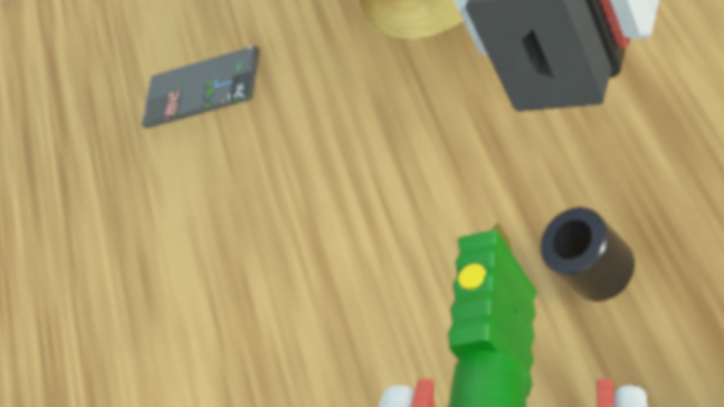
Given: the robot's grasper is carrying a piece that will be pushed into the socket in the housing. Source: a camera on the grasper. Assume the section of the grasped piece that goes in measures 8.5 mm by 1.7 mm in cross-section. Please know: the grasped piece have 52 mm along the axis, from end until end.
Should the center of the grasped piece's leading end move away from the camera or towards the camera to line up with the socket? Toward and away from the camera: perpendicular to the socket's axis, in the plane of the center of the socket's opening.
towards
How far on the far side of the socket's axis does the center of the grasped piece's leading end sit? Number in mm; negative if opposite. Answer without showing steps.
3.8
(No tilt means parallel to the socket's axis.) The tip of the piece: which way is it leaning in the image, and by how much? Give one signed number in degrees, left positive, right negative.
9°
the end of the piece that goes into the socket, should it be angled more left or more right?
right
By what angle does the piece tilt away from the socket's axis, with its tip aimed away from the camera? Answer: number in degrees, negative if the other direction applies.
3
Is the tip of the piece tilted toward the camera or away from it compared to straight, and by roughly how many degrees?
Away from the camera, 3°
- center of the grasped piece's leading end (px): (500, 230)
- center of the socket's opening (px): (536, 55)
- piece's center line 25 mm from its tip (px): (488, 395)
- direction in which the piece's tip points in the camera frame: [0.01, -0.71, 0.70]
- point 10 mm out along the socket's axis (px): (521, 102)
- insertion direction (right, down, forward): [0.18, -0.70, 0.69]
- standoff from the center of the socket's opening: 29.9 mm
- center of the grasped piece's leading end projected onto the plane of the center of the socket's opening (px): (546, 76)
